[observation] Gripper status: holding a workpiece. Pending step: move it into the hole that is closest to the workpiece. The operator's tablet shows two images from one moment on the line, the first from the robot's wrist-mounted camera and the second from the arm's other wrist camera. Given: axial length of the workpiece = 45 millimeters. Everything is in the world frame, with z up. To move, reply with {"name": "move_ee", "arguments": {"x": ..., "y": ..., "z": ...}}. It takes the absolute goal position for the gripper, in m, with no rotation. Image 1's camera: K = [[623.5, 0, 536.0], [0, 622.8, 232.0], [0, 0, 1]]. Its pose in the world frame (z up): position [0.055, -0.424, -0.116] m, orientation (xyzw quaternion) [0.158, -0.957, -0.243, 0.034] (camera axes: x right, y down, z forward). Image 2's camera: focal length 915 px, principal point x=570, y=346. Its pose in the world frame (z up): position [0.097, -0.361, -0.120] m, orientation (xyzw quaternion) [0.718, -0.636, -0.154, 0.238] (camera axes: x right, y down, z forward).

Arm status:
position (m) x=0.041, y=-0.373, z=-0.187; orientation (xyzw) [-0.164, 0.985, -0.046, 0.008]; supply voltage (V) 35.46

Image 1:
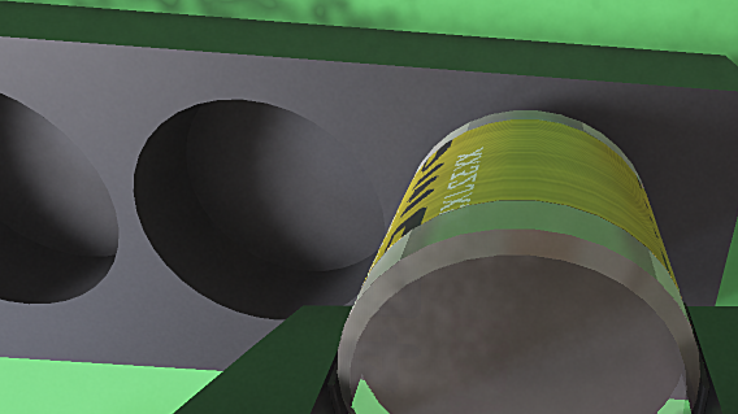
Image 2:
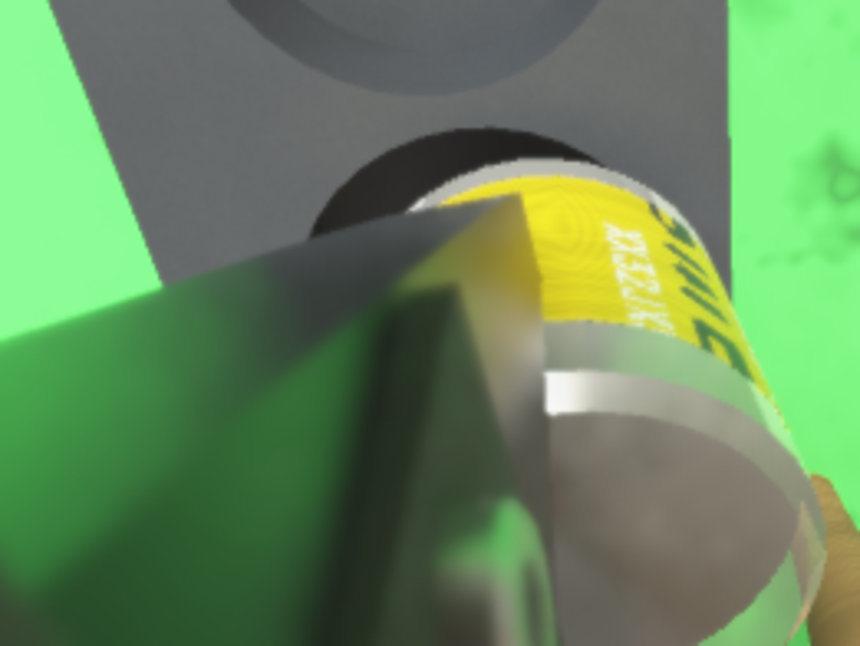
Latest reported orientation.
[-0.164, 0.985, -0.046, 0.008]
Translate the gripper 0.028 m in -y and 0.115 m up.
{"name": "move_ee", "arguments": {"x": 0.041, "y": -0.401, "z": -0.072}}
